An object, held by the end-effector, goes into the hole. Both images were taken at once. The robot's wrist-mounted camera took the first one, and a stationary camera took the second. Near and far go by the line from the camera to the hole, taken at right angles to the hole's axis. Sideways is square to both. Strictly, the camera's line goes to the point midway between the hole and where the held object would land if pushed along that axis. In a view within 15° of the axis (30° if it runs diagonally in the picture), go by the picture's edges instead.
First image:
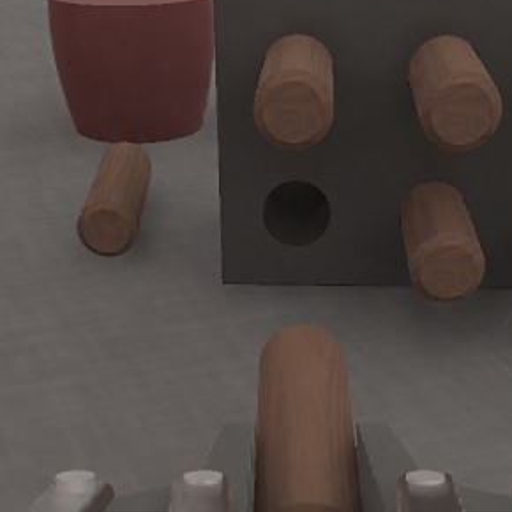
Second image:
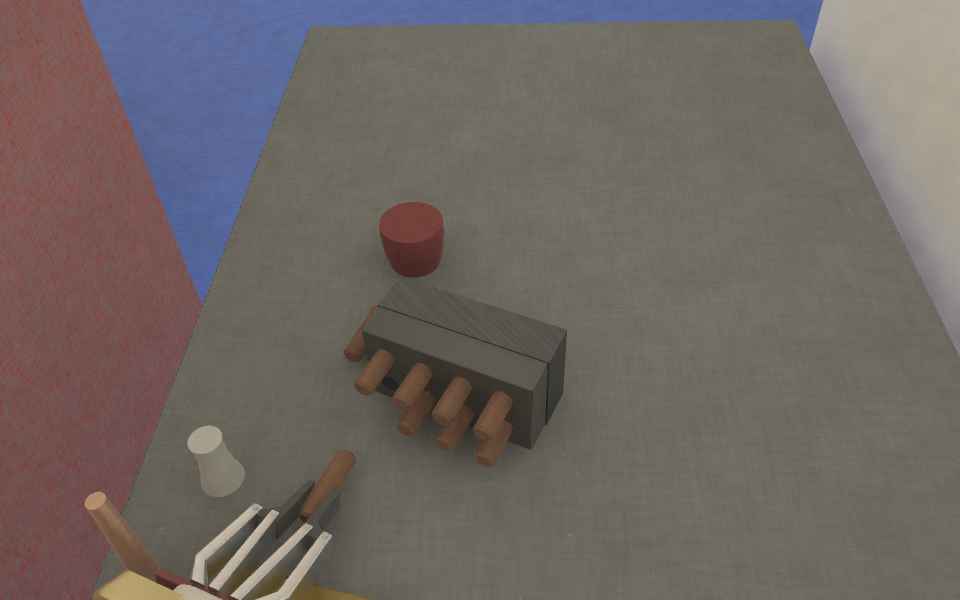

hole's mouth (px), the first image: (296, 214)
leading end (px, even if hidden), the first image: (302, 358)
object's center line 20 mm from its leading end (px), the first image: (304, 413)
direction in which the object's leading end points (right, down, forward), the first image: [0.00, -0.53, 0.85]
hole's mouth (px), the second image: (390, 383)
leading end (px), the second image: (347, 454)
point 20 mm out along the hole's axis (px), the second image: (377, 401)
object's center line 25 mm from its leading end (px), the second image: (330, 481)
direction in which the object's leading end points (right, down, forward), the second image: [0.40, -0.67, 0.62]
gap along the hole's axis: 70 mm
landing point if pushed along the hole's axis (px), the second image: (393, 387)
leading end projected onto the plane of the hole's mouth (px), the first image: (308, 228)

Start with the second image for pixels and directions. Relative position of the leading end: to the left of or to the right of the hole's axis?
right

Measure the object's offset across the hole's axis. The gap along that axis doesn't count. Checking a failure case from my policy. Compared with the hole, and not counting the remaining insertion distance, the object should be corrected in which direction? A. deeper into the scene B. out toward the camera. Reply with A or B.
B

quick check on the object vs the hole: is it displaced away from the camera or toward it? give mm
away from the camera, 2 mm

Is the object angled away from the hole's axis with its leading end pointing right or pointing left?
left

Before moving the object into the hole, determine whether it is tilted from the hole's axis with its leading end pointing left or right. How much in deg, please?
2° left
